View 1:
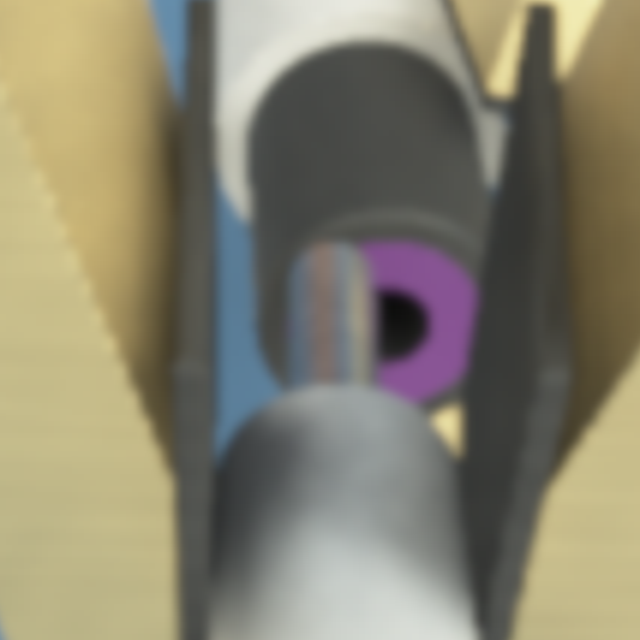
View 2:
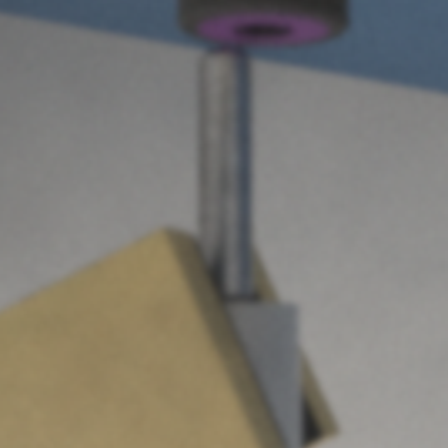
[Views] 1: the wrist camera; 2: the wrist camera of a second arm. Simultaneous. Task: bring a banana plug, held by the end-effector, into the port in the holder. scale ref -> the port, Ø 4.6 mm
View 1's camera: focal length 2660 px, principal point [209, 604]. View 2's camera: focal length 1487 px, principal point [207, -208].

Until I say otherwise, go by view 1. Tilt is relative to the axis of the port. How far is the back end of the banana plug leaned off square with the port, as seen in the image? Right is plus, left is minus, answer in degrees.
-2°
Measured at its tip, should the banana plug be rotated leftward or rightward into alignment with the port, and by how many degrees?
Leftward, 2°
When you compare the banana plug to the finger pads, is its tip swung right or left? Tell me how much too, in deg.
0°
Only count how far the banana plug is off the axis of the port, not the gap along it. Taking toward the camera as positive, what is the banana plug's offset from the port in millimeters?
4 mm
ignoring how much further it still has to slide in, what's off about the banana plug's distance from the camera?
it's too close
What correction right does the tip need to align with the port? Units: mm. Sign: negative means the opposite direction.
+2
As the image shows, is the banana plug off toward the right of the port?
No
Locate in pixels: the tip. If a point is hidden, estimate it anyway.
[332, 272]
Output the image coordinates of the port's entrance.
[385, 326]
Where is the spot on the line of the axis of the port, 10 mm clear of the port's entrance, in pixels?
[400, 440]
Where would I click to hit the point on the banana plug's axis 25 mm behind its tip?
[339, 585]
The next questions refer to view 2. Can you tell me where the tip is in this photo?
[225, 50]
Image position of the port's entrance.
[263, 29]
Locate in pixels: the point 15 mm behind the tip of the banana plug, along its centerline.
[225, 259]
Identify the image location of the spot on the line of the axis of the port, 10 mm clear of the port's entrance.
[262, 169]
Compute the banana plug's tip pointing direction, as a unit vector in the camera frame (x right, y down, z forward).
[0.01, -0.94, 0.33]
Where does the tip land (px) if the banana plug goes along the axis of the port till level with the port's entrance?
[226, 40]
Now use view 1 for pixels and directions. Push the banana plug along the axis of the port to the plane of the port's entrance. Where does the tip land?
[331, 263]
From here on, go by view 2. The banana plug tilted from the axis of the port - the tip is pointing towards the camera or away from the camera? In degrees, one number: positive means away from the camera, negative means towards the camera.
-2
